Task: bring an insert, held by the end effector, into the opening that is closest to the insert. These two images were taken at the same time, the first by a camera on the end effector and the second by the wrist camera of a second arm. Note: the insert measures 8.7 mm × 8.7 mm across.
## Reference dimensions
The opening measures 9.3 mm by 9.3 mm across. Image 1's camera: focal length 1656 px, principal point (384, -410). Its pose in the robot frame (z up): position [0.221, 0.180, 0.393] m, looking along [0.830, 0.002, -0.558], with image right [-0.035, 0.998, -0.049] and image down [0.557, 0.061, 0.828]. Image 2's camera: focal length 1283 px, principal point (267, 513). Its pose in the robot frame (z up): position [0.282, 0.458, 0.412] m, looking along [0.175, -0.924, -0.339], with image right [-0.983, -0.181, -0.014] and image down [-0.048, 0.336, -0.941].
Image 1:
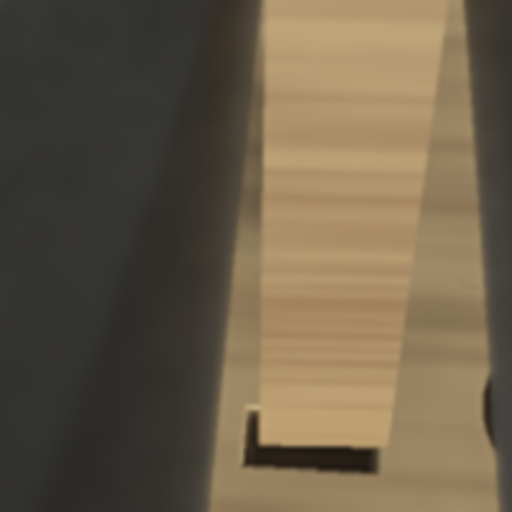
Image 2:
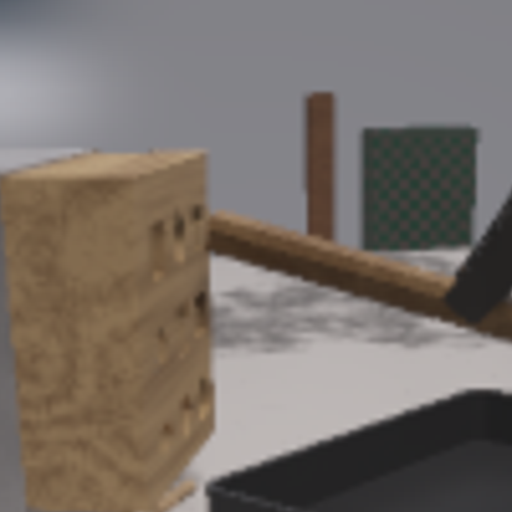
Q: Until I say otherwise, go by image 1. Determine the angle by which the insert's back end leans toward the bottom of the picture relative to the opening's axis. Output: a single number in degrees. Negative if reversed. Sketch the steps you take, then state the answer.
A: Tip at (324, 381)
30 mm back along its center line: (341, 150)
If it were straight, that would be at (328, 293)
The difference has a component of 147.2 px toward the top of the picture
At about 18.57 px/mm, that's 147.2 / 18.57 = 7.9 mm
Its back end leans asin(7.9 / 30) = 15° that way, so its tip points toward the bottom of the picture
=> -15
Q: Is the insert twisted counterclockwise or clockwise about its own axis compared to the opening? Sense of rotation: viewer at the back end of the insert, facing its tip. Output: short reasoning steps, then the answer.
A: Across its tip, its midline runs from (262, 380) to (387, 382)
Matched to the opening, that would run from (262, 377) to (387, 385)
So it's rolled about 2° counterclockwise
=> Counterclockwise
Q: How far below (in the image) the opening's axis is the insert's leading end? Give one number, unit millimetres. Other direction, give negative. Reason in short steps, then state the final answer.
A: Tip at (324, 381), opening at (314, 395)
Gap along the axis ≈ 2.7 mm
Pushed straight in, it lands at (324, 387)
Its miss has a component of 7.6 px toward the top of the picture
Scale that way ≈ 15.54 px/mm
Offset = 7.6 / 15.54 = 0.5 mm
=> -0.5
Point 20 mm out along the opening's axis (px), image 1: (314, 344)
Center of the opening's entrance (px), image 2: (198, 228)
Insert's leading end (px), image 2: (209, 231)
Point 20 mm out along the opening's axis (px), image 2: (287, 229)
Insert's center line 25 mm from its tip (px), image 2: (318, 263)
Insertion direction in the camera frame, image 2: [-0.98, -0.05, 0.18]
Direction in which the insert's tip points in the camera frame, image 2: [-0.95, -0.30, 0.09]
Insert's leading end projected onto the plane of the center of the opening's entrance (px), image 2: (197, 231)
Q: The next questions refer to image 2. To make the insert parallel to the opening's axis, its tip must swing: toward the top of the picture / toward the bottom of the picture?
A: Down
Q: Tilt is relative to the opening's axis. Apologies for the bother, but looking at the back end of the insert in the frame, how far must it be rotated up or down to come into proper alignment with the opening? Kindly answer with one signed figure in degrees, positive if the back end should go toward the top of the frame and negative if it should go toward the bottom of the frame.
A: +15°
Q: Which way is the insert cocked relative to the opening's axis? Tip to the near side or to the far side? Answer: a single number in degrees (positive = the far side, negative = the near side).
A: -2
